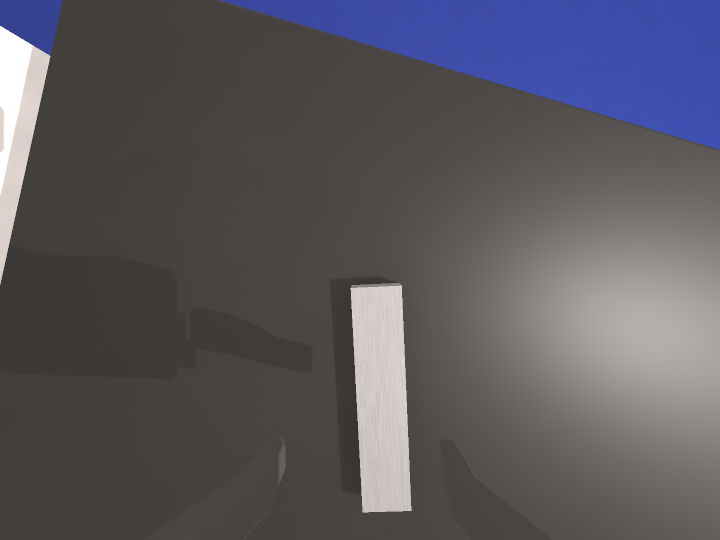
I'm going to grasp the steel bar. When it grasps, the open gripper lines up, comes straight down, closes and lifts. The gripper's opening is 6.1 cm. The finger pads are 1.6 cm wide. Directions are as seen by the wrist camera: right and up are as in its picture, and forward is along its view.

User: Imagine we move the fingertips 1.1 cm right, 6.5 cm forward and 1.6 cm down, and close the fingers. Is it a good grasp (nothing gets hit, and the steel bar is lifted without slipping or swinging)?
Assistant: Yes

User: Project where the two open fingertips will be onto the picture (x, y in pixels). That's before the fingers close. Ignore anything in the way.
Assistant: (329, 418) and (432, 422)

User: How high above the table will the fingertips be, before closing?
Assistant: 0.7 cm

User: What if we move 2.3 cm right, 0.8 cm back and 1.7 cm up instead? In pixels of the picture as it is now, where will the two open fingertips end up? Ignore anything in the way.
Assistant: (342, 416) and (507, 423)
